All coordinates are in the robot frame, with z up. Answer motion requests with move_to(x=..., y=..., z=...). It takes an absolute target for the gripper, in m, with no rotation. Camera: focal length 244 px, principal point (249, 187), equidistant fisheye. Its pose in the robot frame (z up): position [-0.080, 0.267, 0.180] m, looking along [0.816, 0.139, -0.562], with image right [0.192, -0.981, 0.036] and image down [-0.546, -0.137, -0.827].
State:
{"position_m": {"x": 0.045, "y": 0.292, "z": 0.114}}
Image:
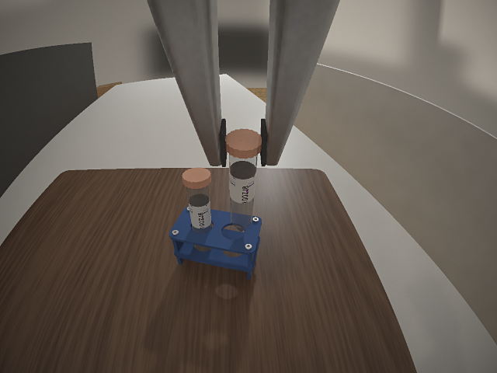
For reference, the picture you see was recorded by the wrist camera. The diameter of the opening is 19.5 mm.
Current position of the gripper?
{"x": 0.045, "y": 0.292, "z": 0.114}
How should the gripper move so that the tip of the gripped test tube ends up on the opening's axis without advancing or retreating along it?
move_to(x=0.042, y=0.298, z=0.114)
